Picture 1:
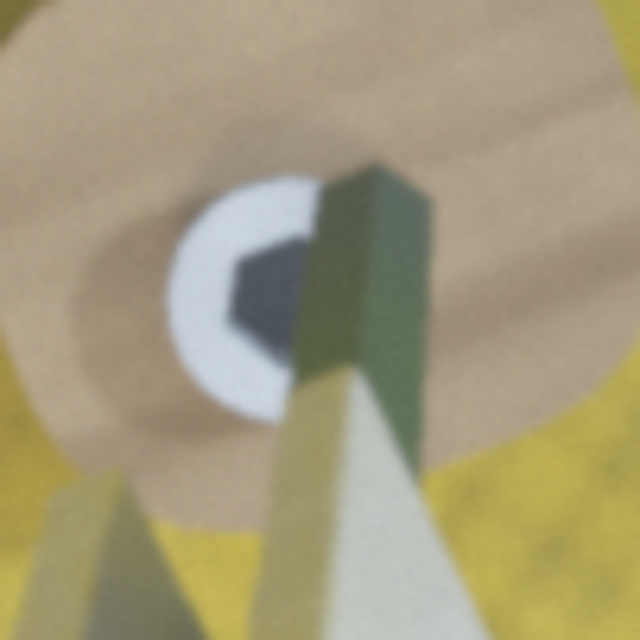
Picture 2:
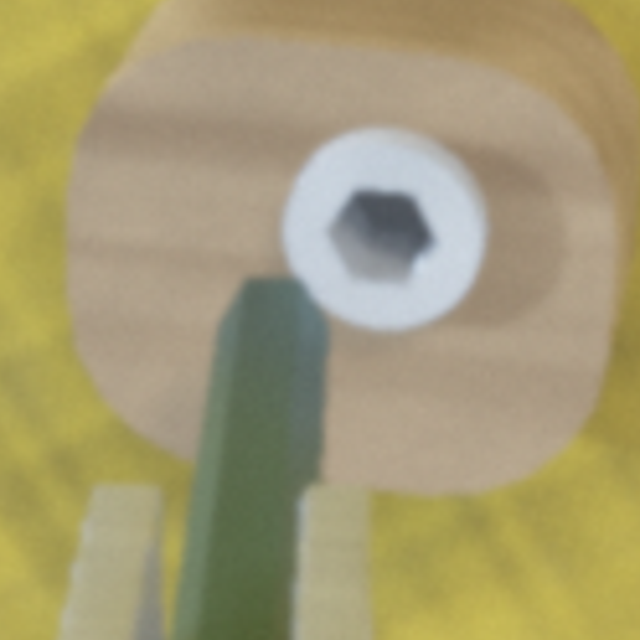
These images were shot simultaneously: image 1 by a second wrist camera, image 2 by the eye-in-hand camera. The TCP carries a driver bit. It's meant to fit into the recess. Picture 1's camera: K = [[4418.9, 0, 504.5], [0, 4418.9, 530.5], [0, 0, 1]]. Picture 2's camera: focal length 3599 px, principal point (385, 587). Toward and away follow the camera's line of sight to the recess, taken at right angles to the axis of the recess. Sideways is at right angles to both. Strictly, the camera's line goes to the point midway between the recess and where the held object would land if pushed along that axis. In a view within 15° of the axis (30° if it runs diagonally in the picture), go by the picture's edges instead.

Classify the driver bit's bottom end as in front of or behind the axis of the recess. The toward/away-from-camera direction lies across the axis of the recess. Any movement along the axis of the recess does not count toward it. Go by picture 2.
Behind
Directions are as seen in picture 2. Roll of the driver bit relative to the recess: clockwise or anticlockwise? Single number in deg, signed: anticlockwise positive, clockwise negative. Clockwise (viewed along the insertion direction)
3
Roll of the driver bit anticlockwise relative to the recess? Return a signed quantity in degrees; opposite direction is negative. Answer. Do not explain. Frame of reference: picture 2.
3
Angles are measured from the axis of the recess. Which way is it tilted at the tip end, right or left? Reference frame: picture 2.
left
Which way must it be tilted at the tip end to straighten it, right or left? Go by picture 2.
right
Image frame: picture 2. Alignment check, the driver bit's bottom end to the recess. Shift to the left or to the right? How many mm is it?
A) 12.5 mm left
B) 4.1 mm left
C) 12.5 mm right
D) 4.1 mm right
D
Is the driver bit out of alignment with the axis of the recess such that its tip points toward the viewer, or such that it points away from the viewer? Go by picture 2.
Away
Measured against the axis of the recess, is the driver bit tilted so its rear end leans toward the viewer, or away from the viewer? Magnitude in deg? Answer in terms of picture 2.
Toward, 11 deg
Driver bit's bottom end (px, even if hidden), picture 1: (372, 224)
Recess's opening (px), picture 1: (289, 301)
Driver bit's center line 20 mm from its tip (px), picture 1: (360, 345)
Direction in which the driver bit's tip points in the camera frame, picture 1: [0.00, -0.35, 0.94]
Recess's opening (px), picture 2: (382, 237)
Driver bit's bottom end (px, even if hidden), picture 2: (274, 322)
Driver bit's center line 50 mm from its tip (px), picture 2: (244, 603)
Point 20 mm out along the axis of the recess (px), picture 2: (327, 368)
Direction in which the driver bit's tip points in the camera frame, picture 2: [0.00, -0.35, 0.94]
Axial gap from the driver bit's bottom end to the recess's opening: 8.1 mm
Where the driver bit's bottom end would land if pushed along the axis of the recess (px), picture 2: (297, 271)
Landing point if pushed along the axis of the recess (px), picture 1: (363, 211)
